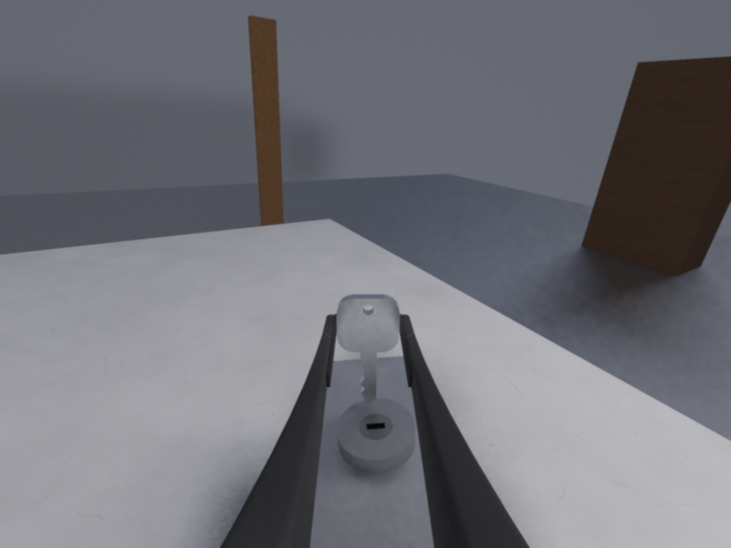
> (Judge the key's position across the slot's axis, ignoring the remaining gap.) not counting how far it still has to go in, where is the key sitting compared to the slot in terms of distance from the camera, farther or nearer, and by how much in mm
farther, 11 mm
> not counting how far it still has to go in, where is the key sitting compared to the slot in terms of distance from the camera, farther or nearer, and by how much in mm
farther, 11 mm
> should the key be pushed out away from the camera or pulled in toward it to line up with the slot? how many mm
pulled in toward the camera, 11 mm
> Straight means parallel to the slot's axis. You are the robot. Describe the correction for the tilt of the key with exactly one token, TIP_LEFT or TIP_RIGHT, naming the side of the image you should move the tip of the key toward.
TIP_RIGHT
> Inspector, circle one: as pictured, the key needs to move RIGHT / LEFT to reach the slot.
Right
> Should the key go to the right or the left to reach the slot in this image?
The right
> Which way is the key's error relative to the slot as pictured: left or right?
Left
